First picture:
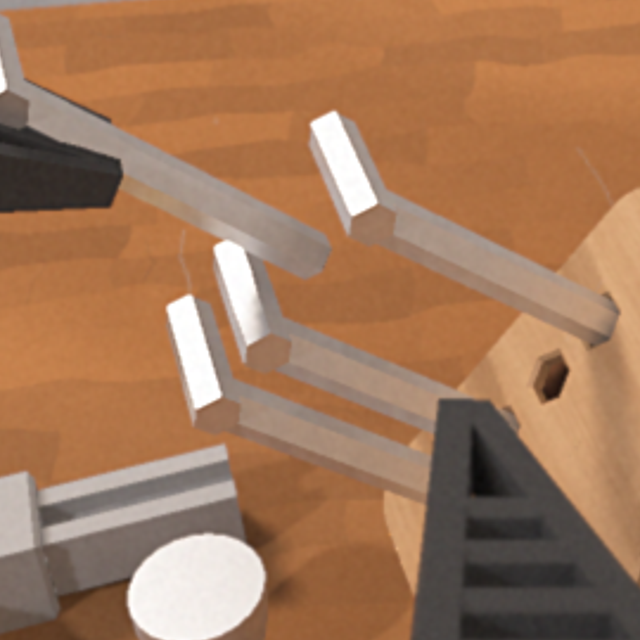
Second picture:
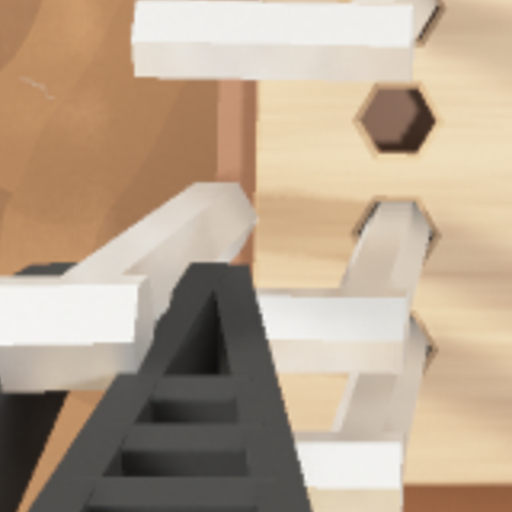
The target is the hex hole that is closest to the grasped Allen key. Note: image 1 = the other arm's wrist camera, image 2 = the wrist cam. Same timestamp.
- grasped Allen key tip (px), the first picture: (317, 258)
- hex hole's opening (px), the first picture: (548, 378)
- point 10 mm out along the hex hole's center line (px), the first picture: (492, 353)
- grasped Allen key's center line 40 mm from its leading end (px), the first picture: (49, 123)
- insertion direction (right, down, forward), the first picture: [0.72, 0.41, 0.56]
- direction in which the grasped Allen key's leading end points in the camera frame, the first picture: [0.70, 0.44, 0.57]
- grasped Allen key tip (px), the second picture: (217, 217)
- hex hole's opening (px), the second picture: (398, 121)
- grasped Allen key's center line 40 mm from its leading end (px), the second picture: (109, 310)
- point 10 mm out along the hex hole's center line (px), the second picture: (391, 135)
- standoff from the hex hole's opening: 32 mm
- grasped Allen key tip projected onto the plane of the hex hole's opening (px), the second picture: (270, 158)
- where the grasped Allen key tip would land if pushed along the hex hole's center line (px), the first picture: (503, 342)

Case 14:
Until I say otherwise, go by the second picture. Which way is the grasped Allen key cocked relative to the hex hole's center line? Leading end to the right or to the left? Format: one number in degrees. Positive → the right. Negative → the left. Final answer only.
0

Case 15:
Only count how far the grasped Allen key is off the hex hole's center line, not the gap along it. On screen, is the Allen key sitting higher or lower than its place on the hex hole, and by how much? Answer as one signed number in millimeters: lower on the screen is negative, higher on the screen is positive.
-3 mm

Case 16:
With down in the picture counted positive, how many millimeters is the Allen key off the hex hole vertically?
3 mm

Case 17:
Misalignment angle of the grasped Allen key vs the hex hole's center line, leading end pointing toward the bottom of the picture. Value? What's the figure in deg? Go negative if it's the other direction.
+2

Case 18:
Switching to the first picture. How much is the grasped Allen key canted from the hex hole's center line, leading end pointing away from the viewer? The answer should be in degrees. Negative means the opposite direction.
+1
